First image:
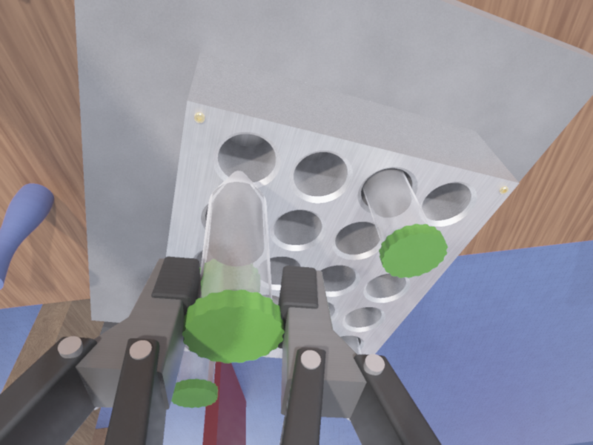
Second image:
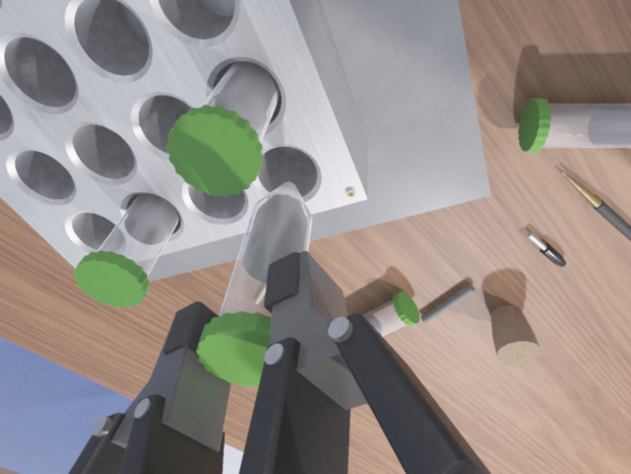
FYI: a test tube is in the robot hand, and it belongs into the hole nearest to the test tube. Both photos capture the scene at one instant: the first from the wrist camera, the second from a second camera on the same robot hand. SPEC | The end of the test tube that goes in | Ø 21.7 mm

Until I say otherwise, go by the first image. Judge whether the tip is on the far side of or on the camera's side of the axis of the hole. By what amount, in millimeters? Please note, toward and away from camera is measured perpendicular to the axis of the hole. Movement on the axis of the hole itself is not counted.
0.0 mm
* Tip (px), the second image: (289, 187)
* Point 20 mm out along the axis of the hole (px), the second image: (278, 204)
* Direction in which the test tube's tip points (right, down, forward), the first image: [-0.10, -0.66, 0.74]
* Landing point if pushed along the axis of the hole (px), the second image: (292, 173)
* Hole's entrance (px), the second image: (286, 176)
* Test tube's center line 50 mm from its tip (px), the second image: (267, 282)
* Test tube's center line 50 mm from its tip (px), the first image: (236, 264)
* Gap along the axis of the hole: 10.8 mm
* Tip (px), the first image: (238, 176)
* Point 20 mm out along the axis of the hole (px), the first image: (246, 190)
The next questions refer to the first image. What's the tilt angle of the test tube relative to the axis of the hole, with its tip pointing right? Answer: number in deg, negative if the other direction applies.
0
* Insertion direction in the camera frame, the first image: [-0.09, -0.68, 0.73]
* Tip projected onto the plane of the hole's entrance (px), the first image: (239, 161)
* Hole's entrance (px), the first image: (247, 162)
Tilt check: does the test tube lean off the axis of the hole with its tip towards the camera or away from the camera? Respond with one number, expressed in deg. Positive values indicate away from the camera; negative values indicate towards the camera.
+1
